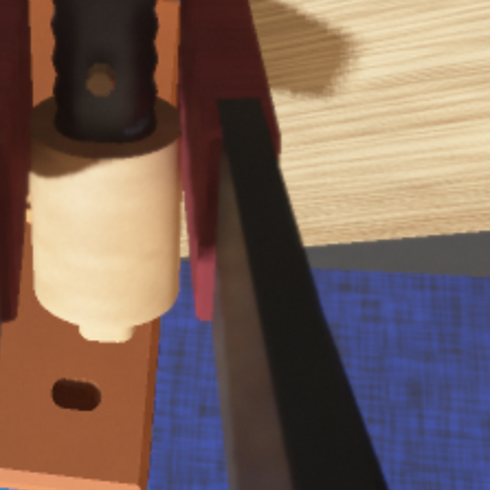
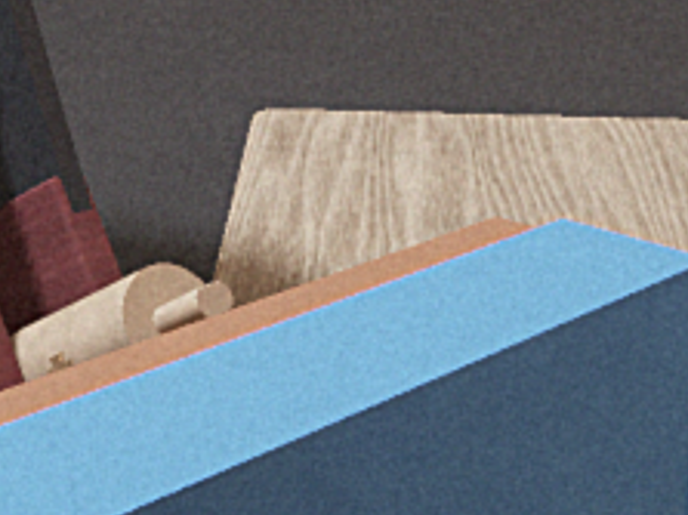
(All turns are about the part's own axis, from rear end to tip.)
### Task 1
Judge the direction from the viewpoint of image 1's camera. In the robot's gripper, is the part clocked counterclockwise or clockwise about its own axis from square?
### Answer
Clockwise

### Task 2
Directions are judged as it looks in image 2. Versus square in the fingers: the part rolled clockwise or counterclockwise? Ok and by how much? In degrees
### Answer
Counterclockwise, 6 degrees
